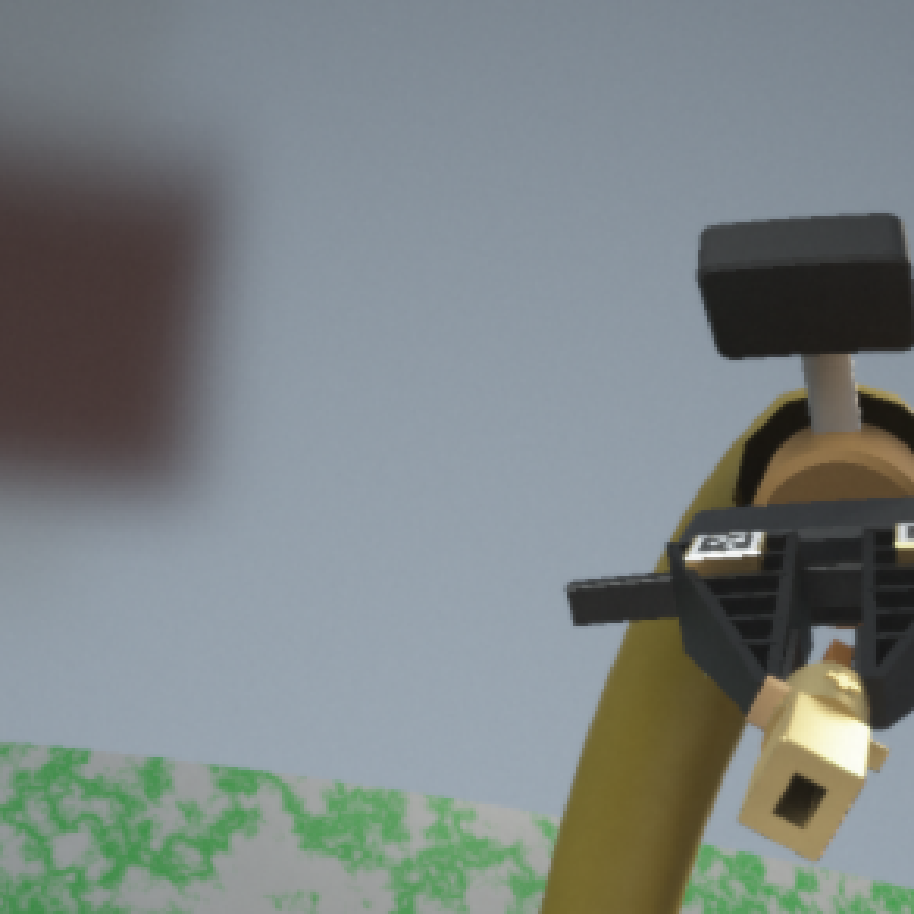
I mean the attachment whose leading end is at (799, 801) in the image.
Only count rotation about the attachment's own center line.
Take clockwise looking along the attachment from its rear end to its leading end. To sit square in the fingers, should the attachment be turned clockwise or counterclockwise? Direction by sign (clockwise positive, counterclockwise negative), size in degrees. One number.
31.5

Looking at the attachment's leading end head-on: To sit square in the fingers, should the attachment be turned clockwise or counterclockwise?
counterclockwise

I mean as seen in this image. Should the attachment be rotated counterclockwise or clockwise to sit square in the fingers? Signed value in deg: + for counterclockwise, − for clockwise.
31.5

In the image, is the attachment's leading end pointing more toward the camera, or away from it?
toward
